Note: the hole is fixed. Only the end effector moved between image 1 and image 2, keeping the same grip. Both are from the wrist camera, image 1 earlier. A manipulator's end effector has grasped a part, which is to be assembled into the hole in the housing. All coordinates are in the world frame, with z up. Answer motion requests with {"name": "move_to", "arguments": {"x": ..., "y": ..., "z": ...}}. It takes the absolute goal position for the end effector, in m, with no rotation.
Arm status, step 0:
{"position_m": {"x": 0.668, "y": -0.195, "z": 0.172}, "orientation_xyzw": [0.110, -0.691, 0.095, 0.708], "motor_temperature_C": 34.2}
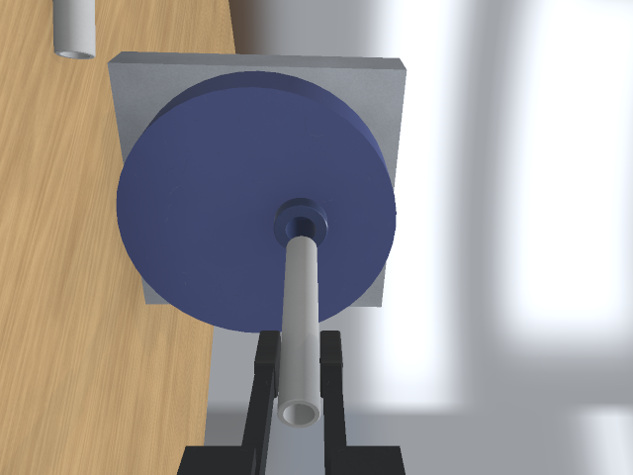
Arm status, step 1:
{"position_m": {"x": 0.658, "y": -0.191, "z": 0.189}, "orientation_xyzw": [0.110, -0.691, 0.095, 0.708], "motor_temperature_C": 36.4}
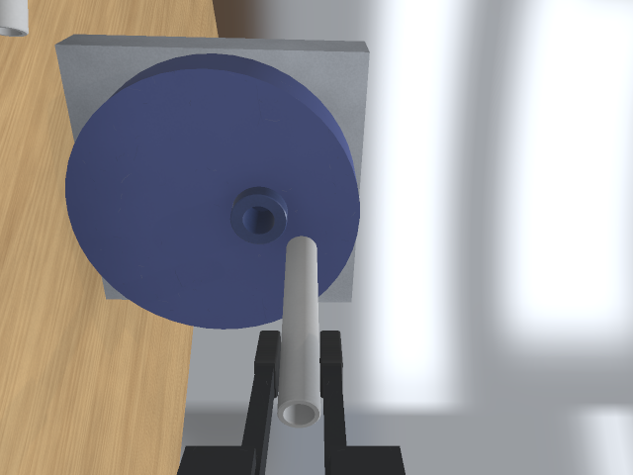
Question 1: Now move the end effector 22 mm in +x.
{"name": "move_to", "arguments": {"x": 0.680, "y": -0.191, "z": 0.189}}

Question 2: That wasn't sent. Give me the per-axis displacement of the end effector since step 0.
{"x": -0.010, "y": 0.004, "z": 0.017}
